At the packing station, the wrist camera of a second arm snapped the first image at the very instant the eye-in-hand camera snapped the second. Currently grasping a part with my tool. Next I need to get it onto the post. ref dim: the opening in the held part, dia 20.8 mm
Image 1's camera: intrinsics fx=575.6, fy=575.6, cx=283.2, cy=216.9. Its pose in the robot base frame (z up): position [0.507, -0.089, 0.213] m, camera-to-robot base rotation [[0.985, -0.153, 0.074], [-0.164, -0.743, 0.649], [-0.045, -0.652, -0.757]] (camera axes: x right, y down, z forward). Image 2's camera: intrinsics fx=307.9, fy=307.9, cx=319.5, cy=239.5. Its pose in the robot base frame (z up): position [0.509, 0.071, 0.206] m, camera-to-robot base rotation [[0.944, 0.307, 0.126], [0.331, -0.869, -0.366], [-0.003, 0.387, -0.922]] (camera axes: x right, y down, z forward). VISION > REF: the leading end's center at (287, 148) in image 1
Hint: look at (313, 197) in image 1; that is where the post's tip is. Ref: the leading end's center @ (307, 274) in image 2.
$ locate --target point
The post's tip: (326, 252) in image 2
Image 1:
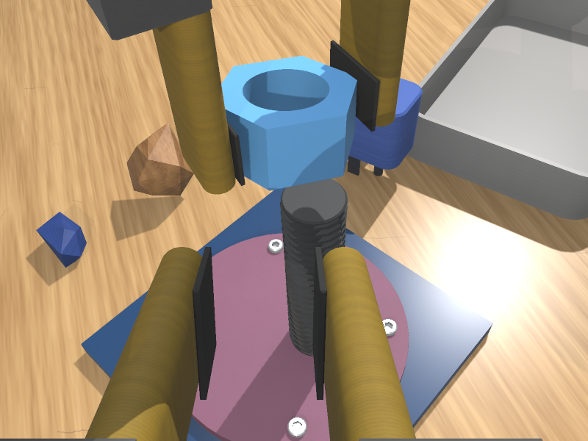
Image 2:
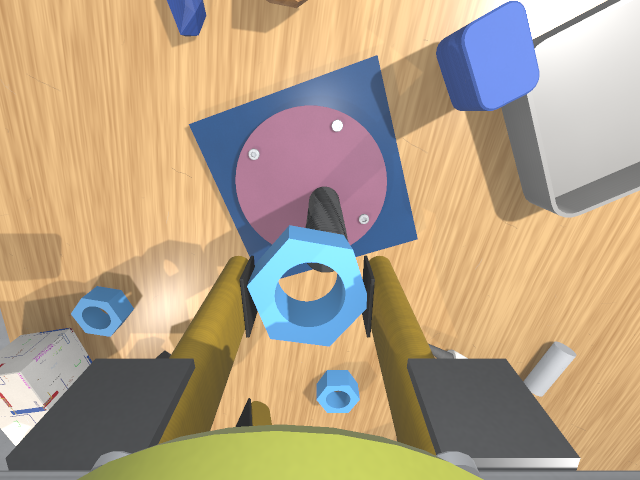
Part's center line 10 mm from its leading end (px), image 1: (286, 114)
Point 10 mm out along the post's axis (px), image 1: (313, 172)
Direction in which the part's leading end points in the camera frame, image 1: [0.02, 0.76, 0.65]
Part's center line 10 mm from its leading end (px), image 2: (309, 285)
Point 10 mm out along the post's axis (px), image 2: (326, 263)
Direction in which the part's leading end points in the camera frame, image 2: [-0.09, -0.27, 0.96]
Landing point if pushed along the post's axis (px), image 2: (309, 249)
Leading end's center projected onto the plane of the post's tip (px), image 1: (290, 202)

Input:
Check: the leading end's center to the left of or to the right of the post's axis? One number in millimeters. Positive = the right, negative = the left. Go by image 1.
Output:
-7

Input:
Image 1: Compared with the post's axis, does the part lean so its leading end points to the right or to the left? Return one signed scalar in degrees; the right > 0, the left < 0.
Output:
-1

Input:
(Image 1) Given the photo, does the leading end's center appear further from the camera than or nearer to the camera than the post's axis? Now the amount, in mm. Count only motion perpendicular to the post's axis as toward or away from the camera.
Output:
2 mm nearer

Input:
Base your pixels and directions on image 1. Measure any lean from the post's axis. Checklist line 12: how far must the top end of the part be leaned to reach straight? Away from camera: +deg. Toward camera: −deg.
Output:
-9°
